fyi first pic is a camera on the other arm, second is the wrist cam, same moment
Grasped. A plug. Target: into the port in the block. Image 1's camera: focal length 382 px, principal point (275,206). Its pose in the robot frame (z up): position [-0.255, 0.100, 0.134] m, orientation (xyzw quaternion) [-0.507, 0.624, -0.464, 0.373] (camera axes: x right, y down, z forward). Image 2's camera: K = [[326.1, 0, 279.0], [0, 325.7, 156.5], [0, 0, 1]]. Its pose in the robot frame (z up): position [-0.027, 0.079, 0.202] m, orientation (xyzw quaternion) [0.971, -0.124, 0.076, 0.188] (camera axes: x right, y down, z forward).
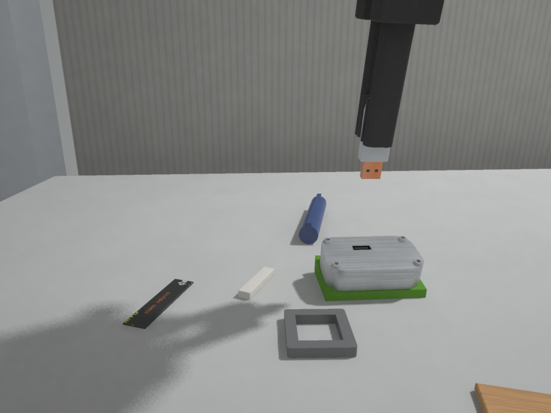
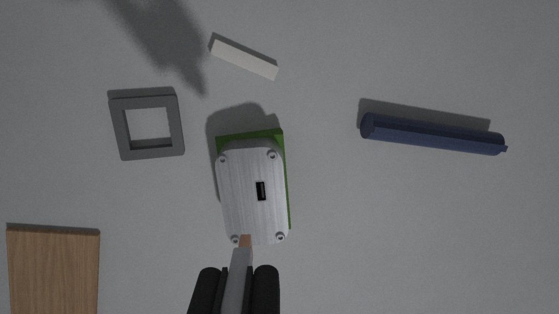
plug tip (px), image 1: (369,177)
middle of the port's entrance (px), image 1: (361,247)
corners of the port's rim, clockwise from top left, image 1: (351,245), (369,245), (371,249), (353,250)
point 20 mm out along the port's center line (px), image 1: (365,223)
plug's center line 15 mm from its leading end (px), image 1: (373,155)
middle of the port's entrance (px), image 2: (260,191)
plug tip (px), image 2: (246,245)
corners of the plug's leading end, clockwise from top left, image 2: (240,234), (250,233), (253,256), (243,256)
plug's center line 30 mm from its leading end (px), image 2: (238,298)
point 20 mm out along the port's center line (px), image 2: (258,208)
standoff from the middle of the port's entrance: 55.3 mm
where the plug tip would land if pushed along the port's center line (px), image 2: (255,187)
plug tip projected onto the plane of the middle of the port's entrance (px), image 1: (359,250)
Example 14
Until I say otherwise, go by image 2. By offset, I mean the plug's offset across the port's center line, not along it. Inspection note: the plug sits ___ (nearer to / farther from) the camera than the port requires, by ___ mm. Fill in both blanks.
Nearer to, 1.8 mm
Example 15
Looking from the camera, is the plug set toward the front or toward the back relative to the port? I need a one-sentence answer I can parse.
It is set toward the front.
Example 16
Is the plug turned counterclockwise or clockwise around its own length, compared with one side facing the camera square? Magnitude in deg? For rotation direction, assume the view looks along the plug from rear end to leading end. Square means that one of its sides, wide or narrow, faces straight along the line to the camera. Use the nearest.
counterclockwise, 13 degrees
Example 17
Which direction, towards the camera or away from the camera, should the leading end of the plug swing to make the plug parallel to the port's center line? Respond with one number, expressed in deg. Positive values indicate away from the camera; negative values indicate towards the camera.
0
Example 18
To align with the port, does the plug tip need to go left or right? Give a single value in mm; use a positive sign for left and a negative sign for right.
-3.3
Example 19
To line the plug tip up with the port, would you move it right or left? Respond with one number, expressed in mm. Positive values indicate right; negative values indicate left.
+3.3
